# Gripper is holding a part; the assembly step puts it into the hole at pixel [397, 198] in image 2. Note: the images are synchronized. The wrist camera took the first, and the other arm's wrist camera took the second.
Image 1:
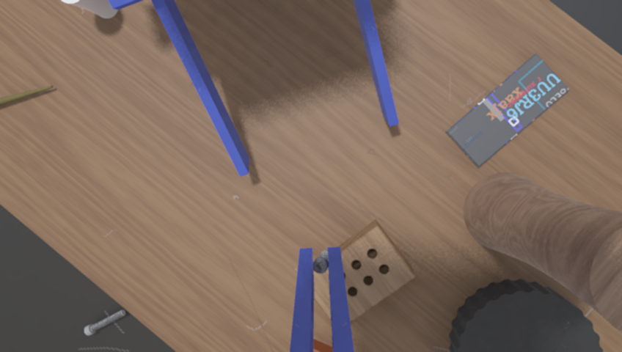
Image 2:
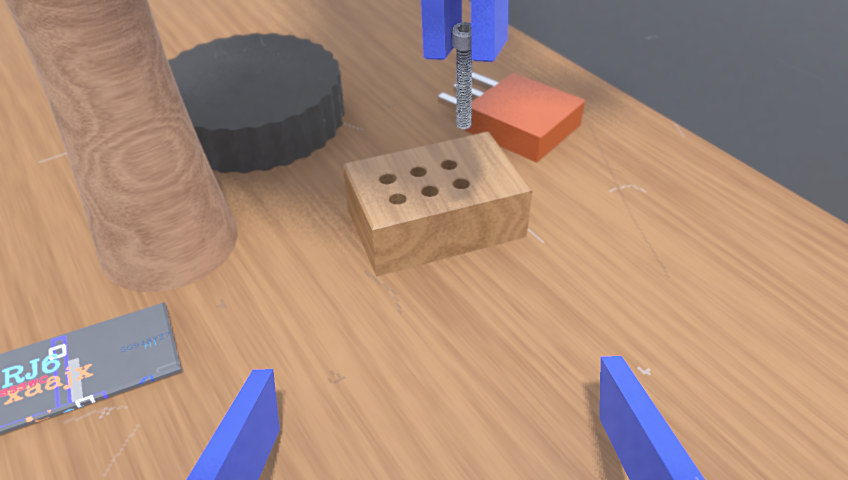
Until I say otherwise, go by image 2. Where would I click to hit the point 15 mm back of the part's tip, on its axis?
(464, 59)

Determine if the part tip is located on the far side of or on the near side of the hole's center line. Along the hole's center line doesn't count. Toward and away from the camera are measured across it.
near side

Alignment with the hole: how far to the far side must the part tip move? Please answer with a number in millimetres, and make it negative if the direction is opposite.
11.6

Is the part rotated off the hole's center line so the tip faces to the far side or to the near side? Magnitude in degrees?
5 degrees to the far side

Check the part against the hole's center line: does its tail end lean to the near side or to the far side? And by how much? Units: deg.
5 degrees to the near side

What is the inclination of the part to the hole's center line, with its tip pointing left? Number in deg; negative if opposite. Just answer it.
-1

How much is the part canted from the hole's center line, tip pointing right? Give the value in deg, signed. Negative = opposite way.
1

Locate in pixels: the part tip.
(463, 124)

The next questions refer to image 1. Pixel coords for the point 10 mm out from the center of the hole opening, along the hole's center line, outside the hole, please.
(373, 260)

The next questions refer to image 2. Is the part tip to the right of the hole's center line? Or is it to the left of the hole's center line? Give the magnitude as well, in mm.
14.5 mm right

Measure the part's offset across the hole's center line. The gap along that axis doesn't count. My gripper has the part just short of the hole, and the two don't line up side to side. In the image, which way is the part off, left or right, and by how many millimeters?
Right, 14.5 mm

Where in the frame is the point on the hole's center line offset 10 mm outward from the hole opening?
(395, 164)

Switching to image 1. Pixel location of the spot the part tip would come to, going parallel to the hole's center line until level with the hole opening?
(330, 237)

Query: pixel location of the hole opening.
(372, 253)

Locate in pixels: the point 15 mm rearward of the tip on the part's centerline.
(321, 262)

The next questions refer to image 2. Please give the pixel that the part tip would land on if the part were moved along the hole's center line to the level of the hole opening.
(460, 230)

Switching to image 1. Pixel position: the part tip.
(325, 254)

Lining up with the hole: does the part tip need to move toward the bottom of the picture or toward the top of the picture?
down

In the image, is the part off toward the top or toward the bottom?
Top
